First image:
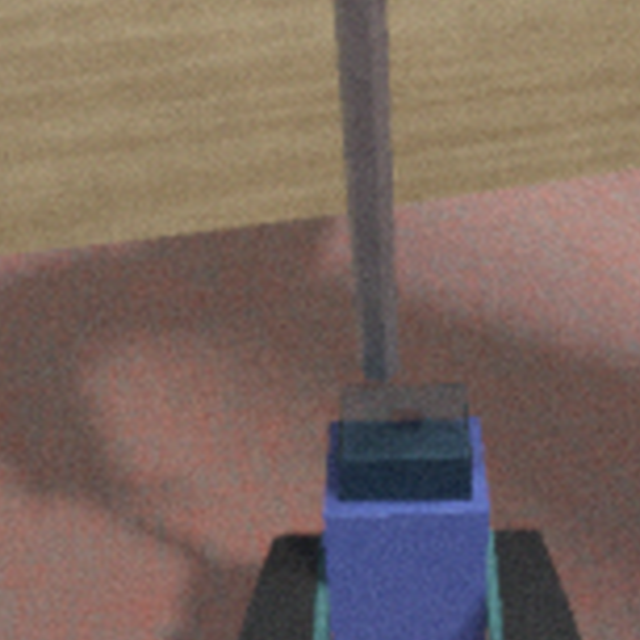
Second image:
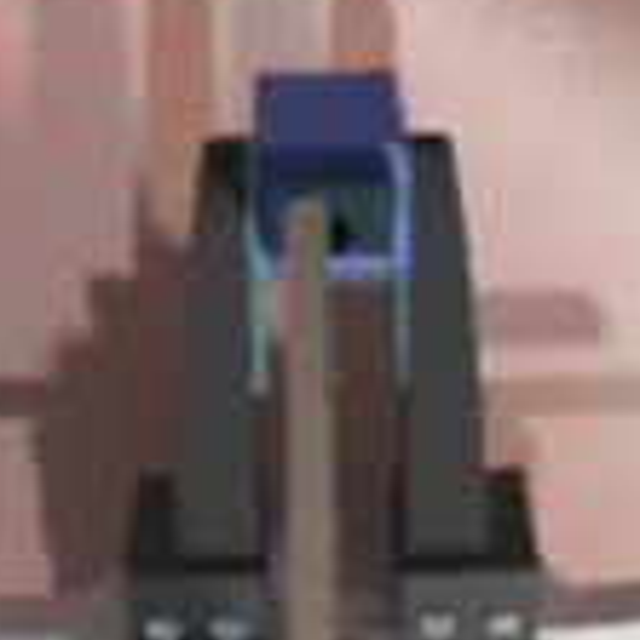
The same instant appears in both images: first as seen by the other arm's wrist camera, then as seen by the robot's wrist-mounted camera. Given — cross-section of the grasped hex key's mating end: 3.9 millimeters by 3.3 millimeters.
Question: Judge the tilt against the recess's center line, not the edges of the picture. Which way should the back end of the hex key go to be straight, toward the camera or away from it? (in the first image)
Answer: Away from the camera, by 19°.

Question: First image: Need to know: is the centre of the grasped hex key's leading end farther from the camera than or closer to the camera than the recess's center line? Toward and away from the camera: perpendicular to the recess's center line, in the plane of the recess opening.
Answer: Farther

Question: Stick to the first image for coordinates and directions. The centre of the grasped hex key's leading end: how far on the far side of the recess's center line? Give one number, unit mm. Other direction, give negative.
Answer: 4.6

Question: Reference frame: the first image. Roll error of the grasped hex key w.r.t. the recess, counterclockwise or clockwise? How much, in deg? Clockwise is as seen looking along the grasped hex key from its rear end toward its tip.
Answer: Hard to tell from this view: probably between 41° clockwise and 2° clockwise. I'd look again from closer, or from another side.

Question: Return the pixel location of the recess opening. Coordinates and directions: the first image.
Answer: (404, 417)

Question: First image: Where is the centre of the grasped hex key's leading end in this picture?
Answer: (378, 368)

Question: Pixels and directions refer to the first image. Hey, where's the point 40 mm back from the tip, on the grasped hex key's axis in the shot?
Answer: (361, 27)

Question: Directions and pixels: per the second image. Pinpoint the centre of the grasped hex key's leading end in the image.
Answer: (306, 207)

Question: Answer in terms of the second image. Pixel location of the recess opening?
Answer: (331, 237)

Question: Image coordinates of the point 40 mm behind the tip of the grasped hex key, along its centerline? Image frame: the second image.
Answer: (312, 582)

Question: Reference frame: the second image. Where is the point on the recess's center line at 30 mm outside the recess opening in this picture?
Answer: (340, 419)

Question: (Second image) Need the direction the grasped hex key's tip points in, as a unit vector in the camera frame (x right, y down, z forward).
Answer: [0.00, -0.62, 0.79]

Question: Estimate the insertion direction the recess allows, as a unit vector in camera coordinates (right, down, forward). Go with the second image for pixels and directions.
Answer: [0.01, -0.33, 0.94]

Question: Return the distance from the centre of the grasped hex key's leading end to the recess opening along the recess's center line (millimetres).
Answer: 2.5 mm

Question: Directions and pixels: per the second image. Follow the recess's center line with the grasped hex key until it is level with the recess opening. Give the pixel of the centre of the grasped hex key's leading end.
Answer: (306, 195)

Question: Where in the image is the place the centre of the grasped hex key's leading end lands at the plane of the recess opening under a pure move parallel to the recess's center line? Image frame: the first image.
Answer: (379, 389)
